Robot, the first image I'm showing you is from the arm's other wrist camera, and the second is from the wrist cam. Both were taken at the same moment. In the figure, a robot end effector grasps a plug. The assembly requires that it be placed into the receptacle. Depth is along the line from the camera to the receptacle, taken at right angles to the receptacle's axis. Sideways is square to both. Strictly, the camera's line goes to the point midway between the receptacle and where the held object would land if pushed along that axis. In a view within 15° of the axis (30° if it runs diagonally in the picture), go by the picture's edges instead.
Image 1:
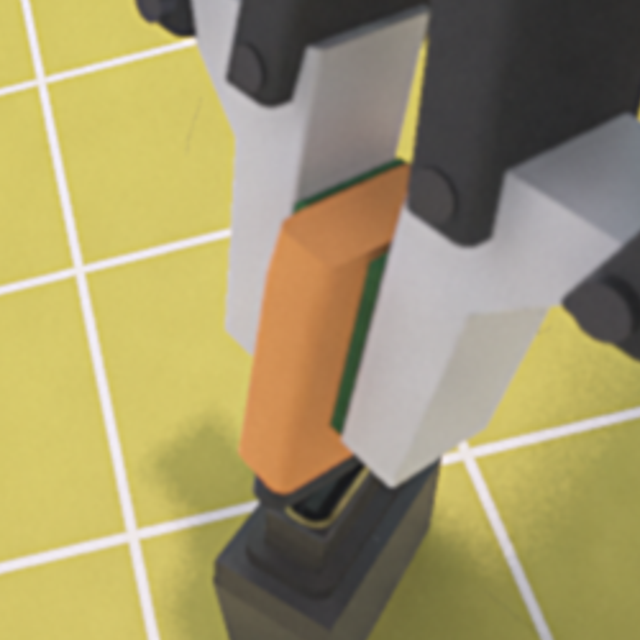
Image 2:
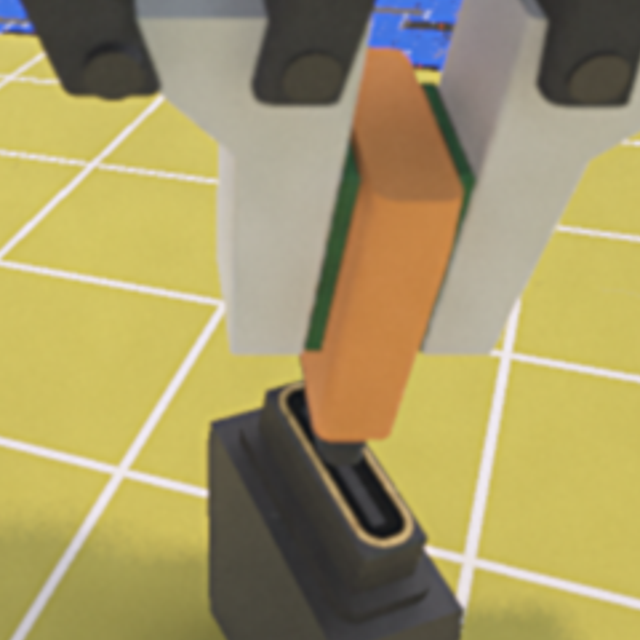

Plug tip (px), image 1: (326, 462)
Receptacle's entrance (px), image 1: (343, 459)
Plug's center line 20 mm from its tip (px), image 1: (355, 345)
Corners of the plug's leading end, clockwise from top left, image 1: (244, 487), (374, 412), (403, 438), (272, 518)
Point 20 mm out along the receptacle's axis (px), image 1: (366, 349)
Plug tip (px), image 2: (325, 388)
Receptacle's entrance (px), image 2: (342, 458)
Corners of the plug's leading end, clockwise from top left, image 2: (290, 319), (331, 319), (365, 466), (319, 467)
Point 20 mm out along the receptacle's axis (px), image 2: (377, 339)
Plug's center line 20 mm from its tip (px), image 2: (356, 265)
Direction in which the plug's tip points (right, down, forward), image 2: [-0.02, 0.75, 0.66]
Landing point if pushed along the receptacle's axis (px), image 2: (317, 418)
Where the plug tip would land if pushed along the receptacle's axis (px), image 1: (320, 490)
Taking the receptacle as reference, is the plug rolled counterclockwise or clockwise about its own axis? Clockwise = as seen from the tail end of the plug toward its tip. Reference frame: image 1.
Clockwise
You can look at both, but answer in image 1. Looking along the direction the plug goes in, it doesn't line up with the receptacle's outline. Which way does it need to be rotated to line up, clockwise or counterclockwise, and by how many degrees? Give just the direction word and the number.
counterclockwise 18.8
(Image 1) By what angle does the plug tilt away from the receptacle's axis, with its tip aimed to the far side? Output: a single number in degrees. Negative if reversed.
-0.6
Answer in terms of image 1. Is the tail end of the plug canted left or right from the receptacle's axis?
Right
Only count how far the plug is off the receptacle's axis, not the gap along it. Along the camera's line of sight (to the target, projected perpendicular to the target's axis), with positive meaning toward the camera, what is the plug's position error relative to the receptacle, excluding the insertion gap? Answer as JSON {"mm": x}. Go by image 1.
{"mm": 5.5}
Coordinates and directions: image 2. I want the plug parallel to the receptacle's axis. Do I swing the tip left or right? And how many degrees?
Left, 0.4 degrees
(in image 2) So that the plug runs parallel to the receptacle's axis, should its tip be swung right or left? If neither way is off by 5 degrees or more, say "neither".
neither
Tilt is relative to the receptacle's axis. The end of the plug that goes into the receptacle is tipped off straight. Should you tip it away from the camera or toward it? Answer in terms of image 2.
toward
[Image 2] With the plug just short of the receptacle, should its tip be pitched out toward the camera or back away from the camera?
Out toward the camera
